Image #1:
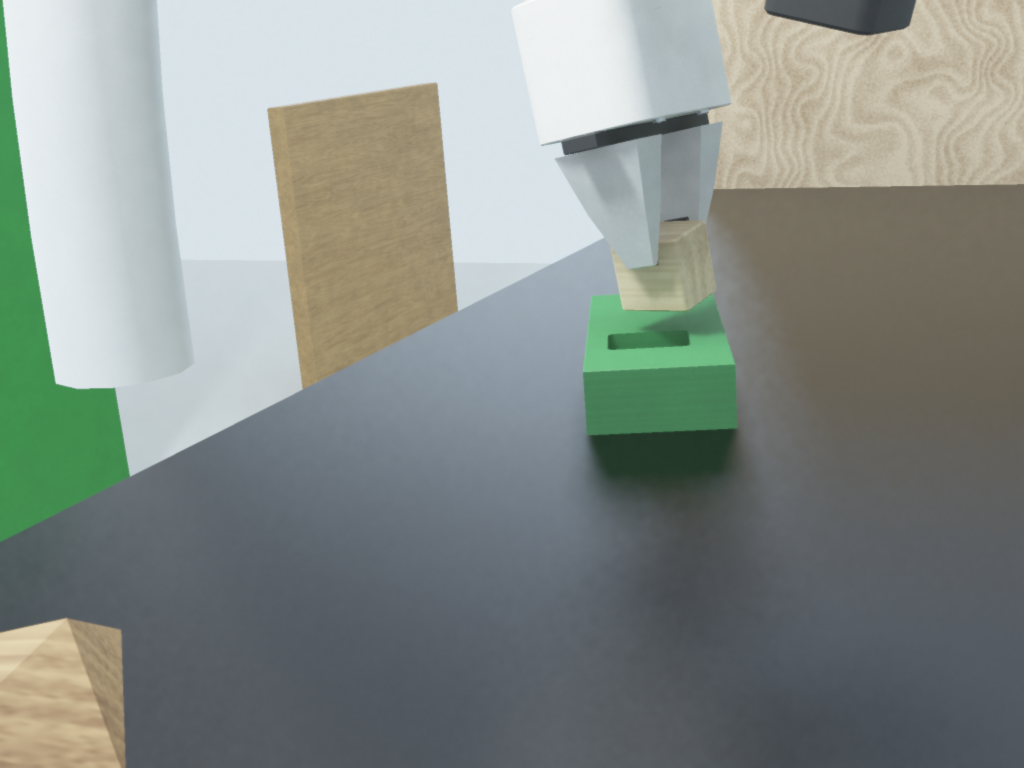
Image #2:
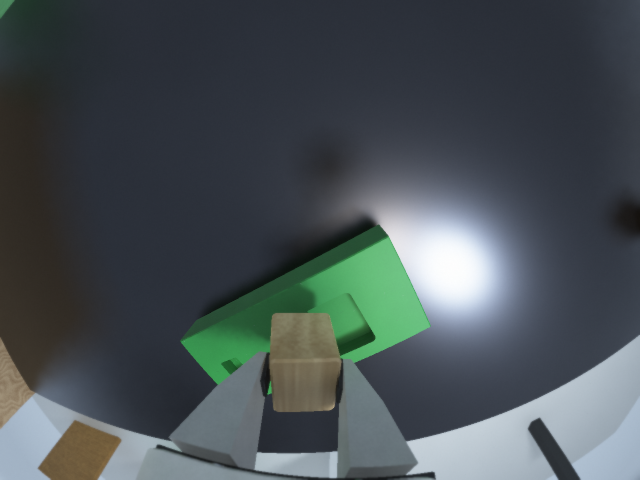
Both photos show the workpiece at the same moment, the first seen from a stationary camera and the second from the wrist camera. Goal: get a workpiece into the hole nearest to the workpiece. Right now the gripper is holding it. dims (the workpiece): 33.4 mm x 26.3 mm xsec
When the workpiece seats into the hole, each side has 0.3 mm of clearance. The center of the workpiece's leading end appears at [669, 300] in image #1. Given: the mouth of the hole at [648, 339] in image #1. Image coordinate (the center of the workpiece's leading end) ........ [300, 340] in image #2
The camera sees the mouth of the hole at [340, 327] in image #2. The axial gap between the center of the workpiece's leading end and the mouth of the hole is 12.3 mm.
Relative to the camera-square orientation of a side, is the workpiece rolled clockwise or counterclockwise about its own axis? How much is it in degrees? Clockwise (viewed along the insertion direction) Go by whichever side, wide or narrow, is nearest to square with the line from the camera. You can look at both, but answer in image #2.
5 deg clockwise
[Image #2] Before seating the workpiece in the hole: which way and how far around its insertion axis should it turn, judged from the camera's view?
counterclockwise 33°
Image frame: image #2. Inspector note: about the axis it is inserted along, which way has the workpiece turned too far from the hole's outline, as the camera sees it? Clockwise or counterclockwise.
clockwise
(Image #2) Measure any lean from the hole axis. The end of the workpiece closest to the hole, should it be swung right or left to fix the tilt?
It should be swung right.
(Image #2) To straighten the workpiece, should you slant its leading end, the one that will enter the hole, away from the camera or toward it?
away
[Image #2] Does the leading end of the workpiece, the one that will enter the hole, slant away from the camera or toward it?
toward
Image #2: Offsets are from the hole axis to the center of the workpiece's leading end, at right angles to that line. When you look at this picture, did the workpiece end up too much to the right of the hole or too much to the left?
left
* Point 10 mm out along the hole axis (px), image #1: [647, 316]
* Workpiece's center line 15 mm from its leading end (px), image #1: [663, 267]
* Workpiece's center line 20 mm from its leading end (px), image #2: [303, 369]
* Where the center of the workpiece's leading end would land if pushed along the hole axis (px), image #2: [302, 326]
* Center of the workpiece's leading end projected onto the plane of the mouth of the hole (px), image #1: [671, 328]
